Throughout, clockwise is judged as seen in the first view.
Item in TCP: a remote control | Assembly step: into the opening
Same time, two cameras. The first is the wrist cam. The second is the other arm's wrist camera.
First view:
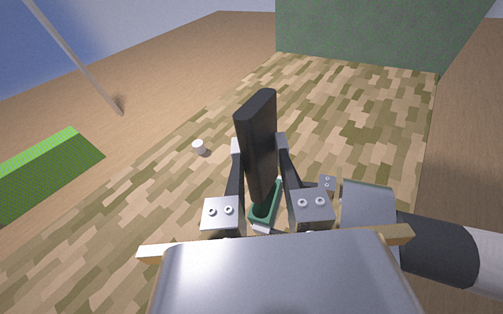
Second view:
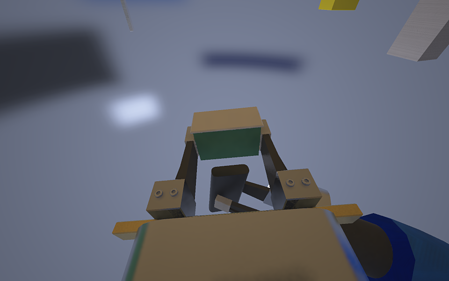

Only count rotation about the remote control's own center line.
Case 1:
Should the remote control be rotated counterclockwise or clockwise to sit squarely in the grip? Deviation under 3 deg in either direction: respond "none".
Counterclockwise
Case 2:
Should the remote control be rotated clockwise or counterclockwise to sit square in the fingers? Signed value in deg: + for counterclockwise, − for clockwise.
+32
